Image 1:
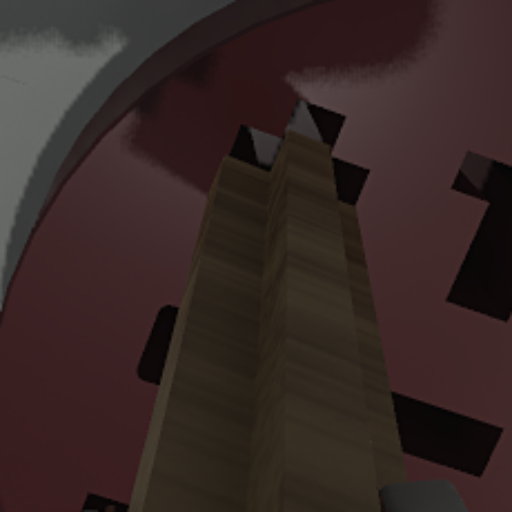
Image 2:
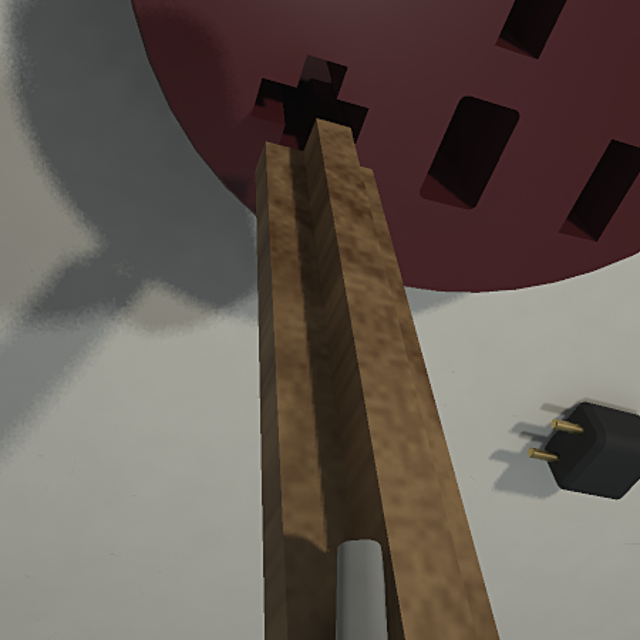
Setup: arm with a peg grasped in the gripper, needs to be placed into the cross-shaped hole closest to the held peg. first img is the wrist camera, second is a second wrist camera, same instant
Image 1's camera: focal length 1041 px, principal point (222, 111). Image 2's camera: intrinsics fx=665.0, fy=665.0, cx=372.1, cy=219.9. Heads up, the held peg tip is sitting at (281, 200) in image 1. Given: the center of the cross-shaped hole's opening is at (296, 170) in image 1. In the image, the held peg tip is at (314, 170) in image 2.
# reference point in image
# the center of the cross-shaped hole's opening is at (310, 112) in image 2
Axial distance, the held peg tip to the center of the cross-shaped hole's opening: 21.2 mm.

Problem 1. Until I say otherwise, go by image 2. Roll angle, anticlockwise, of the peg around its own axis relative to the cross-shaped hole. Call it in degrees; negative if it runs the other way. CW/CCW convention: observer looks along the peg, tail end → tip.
-1

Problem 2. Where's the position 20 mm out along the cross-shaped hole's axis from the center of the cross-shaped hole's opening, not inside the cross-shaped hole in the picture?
(317, 148)

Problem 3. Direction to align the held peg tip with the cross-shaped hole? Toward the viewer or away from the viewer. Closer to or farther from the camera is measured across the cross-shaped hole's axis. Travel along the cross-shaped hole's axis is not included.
toward

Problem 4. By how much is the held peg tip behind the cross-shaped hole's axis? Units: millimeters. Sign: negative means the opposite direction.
4.6

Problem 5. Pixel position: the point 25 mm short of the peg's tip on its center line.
(325, 241)

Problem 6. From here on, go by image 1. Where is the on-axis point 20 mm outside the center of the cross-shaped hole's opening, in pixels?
(308, 203)

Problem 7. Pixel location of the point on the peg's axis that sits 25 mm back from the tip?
(280, 251)

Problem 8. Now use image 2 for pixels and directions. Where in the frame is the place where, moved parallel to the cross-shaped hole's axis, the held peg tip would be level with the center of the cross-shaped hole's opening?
(308, 130)

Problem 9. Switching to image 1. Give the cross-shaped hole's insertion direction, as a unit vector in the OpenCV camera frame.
[-0.03, -0.23, 0.97]

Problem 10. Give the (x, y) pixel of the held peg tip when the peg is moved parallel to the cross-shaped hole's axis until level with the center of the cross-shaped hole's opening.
(272, 166)

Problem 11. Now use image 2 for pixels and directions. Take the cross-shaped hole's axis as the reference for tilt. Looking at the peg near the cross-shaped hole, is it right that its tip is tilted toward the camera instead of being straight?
Yes

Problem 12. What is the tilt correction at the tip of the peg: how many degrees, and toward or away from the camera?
5° away from the camera

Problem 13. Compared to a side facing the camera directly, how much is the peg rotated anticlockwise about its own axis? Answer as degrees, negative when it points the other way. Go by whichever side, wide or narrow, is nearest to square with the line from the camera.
-26

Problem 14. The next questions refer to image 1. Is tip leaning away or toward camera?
away

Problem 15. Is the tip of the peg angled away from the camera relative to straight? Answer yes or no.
yes
